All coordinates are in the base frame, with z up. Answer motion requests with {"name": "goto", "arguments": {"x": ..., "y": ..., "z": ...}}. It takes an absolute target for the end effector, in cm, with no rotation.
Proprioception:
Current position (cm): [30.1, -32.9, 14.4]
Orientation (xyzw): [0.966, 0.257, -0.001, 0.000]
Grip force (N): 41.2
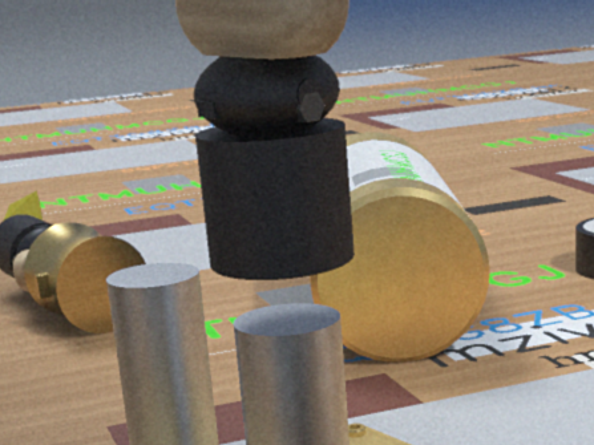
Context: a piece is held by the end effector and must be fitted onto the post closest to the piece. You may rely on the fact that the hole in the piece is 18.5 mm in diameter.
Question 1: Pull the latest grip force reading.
41.2 N

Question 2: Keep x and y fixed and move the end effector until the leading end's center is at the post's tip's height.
{"name": "goto", "arguments": {"x": 30.1, "y": -32.9, "z": 13.4}}
